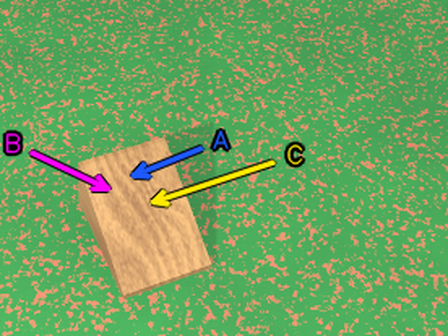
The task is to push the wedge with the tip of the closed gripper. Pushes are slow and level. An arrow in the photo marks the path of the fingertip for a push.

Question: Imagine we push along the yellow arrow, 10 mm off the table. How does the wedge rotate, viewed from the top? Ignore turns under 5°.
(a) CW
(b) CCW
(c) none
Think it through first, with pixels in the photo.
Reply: The push goes from [272, 162] to [153, 202].
In the photo, it goes mostly left.
The center of mass is at [137, 208].
The push's line passes through the center of mass.
Pushing left, through the center of mass, slides it with almost no turn.
Answer: c
